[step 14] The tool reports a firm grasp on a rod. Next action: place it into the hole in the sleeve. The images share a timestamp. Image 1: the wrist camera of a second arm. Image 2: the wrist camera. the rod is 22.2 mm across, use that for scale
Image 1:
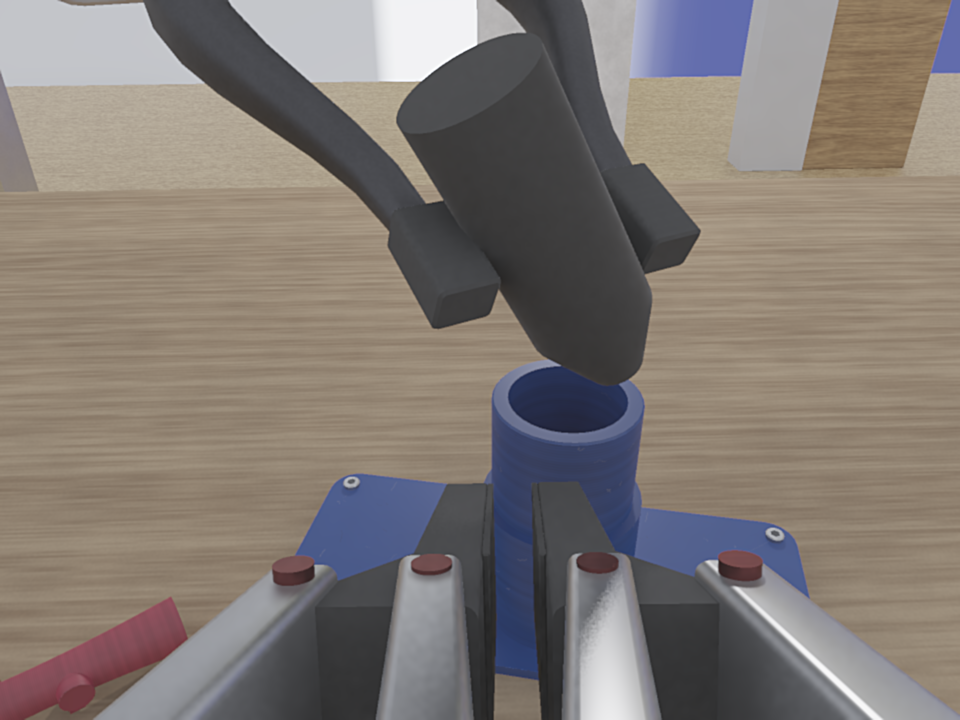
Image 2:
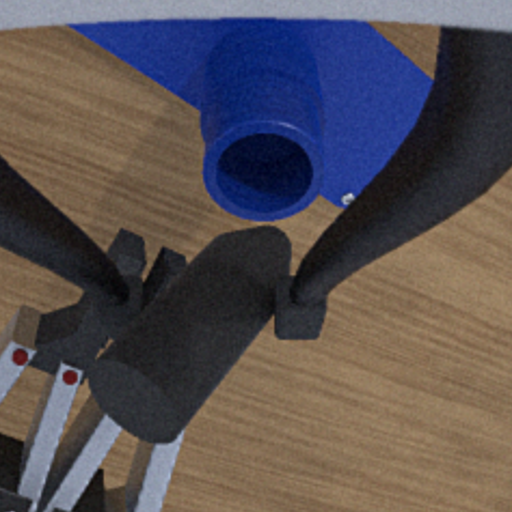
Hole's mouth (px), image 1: (567, 397)
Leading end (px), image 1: (615, 363)
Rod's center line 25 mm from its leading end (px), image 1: (563, 264)
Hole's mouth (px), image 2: (264, 174)
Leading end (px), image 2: (272, 242)
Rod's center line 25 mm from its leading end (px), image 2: (220, 301)
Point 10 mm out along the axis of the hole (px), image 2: (265, 197)
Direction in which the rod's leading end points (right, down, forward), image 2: [0.48, -0.62, 0.62]
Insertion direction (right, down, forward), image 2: [0.00, -0.74, 0.67]
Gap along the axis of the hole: 13.4 mm
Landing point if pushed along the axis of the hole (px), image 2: (271, 210)
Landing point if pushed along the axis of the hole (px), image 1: (609, 423)
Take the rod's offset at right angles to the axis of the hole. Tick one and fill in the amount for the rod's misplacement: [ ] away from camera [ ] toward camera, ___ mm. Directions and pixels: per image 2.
Away from camera, 11.3 mm
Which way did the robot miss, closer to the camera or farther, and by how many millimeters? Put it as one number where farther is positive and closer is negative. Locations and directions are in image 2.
+11.3 mm
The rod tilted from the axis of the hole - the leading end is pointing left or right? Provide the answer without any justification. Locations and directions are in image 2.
Right
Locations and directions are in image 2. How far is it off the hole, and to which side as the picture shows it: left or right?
1.5 mm to the right
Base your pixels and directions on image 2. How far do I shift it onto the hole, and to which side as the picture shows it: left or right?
1.5 mm to the left
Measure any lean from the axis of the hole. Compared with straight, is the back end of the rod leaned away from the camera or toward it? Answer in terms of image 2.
Toward the camera
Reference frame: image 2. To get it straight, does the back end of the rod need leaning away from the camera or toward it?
Away from the camera
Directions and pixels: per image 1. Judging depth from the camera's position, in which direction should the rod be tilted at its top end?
Away from the camera's position
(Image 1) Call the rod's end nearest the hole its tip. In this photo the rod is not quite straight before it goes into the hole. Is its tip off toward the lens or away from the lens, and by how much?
Away from the lens, 17°
